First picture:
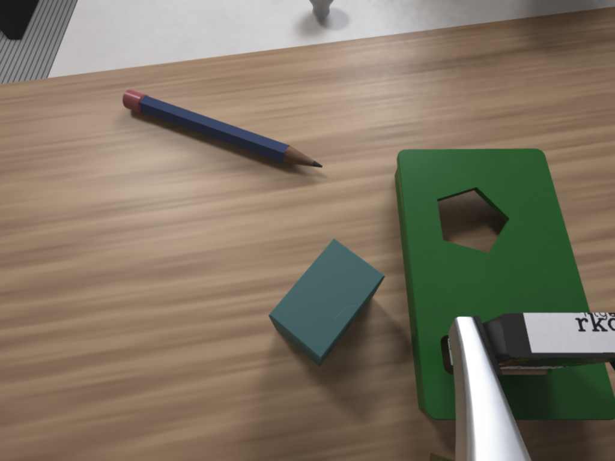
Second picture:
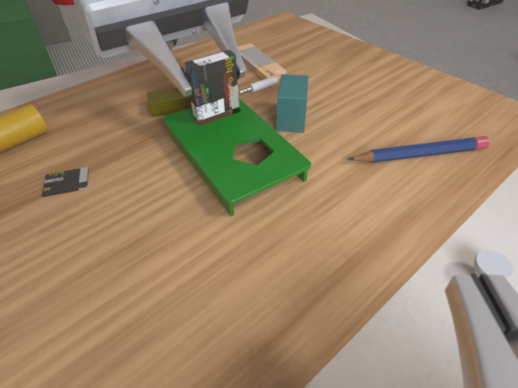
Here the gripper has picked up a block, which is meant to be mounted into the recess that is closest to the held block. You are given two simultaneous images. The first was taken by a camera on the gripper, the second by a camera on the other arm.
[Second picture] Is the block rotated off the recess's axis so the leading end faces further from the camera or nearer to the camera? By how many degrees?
0.0°

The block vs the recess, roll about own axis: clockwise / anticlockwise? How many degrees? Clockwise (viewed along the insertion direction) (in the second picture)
0.0°
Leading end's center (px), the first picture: (501, 352)
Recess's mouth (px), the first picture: (496, 354)
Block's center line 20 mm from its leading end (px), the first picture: (528, 346)
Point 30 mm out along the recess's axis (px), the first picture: (537, 344)
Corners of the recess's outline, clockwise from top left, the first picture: (439, 335), (545, 334), (555, 374), (444, 374)
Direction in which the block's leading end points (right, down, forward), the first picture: [0.01, 0.39, 0.92]
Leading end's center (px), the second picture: (216, 110)
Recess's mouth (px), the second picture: (216, 114)
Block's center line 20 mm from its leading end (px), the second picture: (214, 88)
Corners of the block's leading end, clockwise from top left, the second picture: (192, 114), (233, 100), (239, 106), (198, 120)
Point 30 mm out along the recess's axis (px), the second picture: (213, 82)
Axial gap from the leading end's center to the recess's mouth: 4.6 mm
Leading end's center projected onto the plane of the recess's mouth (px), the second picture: (217, 114)
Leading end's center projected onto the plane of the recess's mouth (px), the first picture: (495, 353)

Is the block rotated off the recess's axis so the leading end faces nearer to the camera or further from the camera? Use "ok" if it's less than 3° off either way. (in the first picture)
ok
